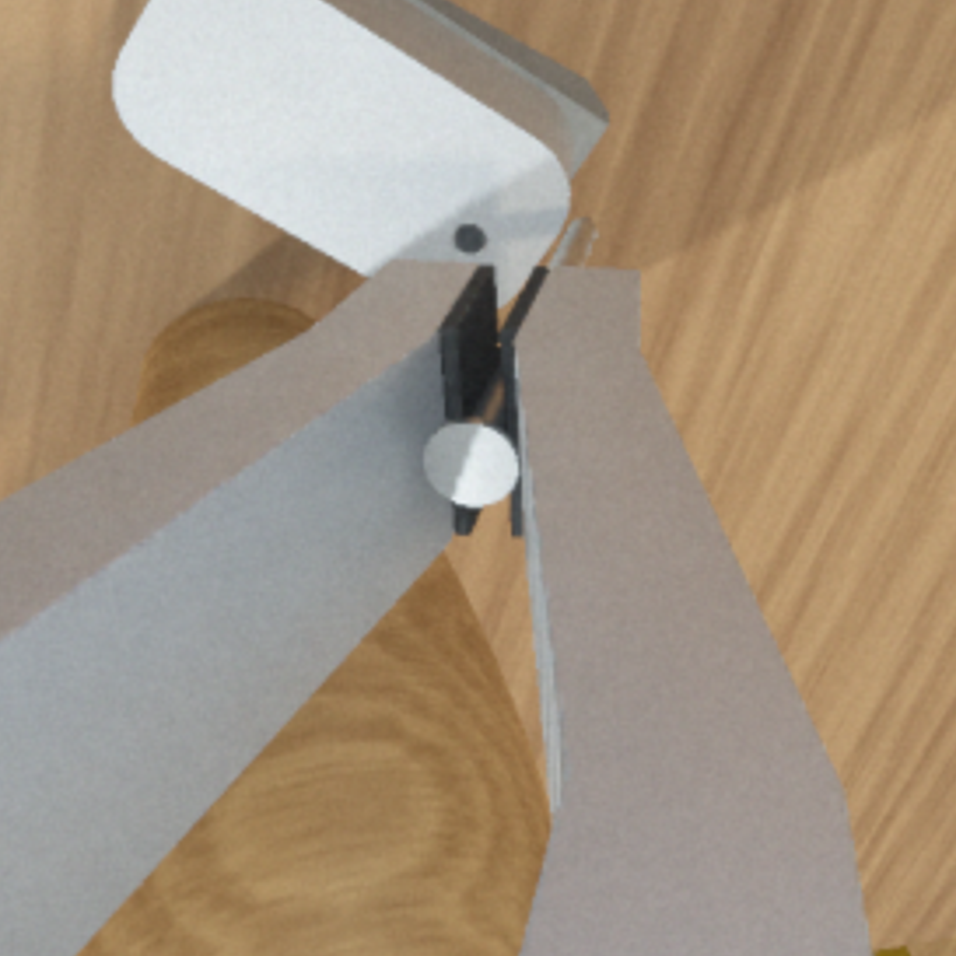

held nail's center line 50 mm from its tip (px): x=510, y=382
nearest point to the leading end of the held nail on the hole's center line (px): x=468, y=241
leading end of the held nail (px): x=589, y=217
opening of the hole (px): x=468, y=240
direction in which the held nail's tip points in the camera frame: [0.02, -0.42, 0.91]

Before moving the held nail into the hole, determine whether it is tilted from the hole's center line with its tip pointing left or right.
right
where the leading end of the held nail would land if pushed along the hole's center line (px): x=589, y=217
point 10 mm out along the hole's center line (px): x=461, y=267

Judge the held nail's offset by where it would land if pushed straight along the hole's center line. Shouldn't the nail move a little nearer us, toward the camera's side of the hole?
No

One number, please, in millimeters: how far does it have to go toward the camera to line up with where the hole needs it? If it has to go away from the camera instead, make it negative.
-6.1 mm

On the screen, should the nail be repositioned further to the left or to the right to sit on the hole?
It should be repositioned further to the left.

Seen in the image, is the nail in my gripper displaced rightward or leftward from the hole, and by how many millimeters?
Rightward, 15.2 mm
